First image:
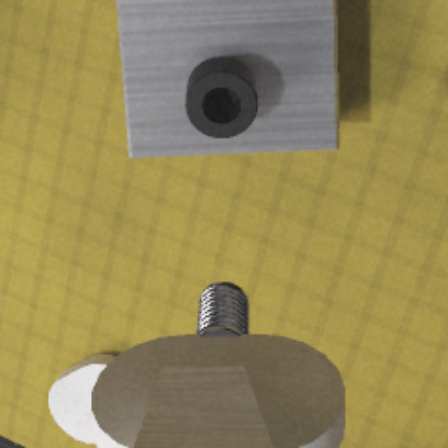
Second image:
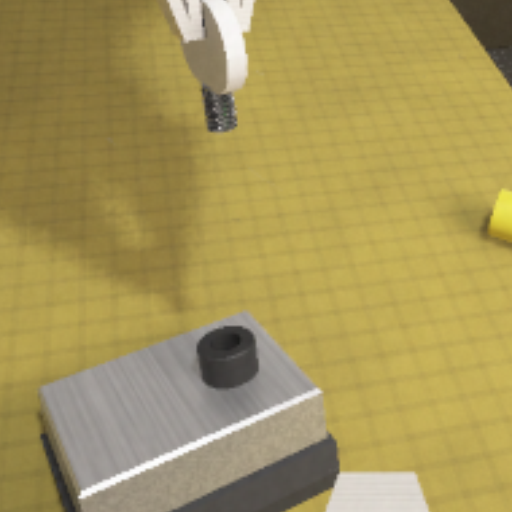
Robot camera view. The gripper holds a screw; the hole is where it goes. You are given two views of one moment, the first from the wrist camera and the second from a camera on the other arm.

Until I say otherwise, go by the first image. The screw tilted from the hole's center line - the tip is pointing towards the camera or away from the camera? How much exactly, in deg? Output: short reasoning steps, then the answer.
Tip at (224, 302)
10 mm back along its center line: (221, 342)
If it were straight, that would be at (224, 343)
The difference has a component of 0.9 px towards the camera
At about 5.9 px/mm, that's 0.9 / 5.9 = 0.2 mm
Its back end leans asin(0.2 / 10) = 1° that way, so its tip points away from the camera
So: Away, 1 degree
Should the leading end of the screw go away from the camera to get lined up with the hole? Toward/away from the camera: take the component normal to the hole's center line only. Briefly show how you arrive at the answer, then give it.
The first image: tip at (224, 302), hole at (221, 105)
The second image: tip at (222, 127), hole at (225, 341)
Let g be the gap along the axis, d the offset away from the first image's camera, and s the offset to the right in the first image
s ≈ 0.5 mm
In the first image it looks 30.5 mm out along the axis: 0.39 g + 0.92 d = 30.5
In the second image it looks 52.0 mm out along the axis: 0.84 g + 0.14 d + 0.52 s = 52.0
Solving: g = 60.3 mm, d = 7.6 mm
So: No
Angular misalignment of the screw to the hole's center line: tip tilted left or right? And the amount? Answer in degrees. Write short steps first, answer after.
Tip at (224, 302)
10 mm back along its center line: (221, 342)
If it were straight, that would be at (224, 343)
The difference has a component of 2.4 px left
At about 6.86 px/mm, that's 2.4 / 6.86 = 0.3 mm
Its back end leans asin(0.3 / 10) = 2° that way, so its tip points right
So: Right, 2 degrees
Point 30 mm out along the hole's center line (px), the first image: (221, 169)
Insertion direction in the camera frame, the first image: [0.02, -0.26, 0.96]
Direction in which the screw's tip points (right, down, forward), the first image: [0.05, -0.25, 0.97]
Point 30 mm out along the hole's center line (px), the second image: (210, 243)
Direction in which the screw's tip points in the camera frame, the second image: [0.07, 0.93, 0.36]
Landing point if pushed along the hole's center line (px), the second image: (250, 331)
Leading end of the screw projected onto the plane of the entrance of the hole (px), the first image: (223, 137)
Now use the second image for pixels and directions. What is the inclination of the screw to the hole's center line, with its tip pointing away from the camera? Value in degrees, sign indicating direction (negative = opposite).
2
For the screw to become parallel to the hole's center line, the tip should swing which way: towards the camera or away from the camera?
Towards
